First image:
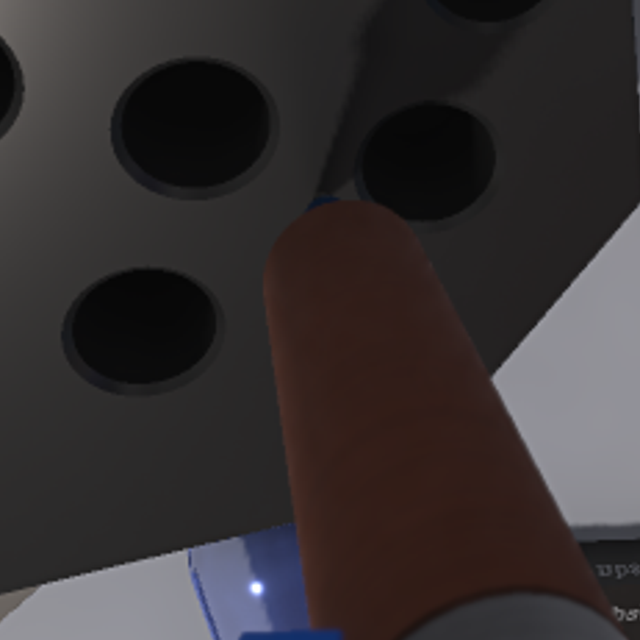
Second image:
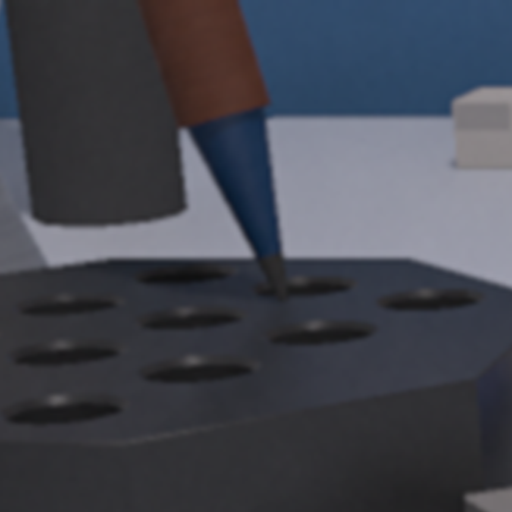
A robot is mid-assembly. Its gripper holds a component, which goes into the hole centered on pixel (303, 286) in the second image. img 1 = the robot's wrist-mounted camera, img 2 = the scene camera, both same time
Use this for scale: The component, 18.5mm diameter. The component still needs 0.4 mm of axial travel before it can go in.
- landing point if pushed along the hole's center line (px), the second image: [284, 302]
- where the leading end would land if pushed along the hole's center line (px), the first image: [320, 197]

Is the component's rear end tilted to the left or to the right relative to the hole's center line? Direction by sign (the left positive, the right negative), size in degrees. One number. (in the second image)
12

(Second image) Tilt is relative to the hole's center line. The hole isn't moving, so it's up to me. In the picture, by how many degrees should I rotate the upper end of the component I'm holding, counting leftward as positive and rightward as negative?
-12°
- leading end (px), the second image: [284, 300]

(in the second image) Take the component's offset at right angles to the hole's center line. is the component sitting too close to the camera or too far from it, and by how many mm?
too close to the camera, 15.2 mm

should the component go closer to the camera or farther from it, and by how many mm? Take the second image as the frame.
farther from the camera, 15.2 mm
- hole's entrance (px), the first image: [430, 168]
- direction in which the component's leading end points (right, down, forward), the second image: [0.27, 0.93, 0.23]
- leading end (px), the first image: [320, 198]

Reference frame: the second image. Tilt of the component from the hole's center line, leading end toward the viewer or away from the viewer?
toward

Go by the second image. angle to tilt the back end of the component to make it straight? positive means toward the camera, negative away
+9°
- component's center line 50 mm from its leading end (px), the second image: [202, 45]

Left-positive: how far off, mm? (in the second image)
4.1 mm

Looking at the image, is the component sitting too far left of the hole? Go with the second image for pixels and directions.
Yes
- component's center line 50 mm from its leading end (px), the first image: [358, 316]

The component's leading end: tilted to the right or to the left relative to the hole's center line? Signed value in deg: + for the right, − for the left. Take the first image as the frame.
-4
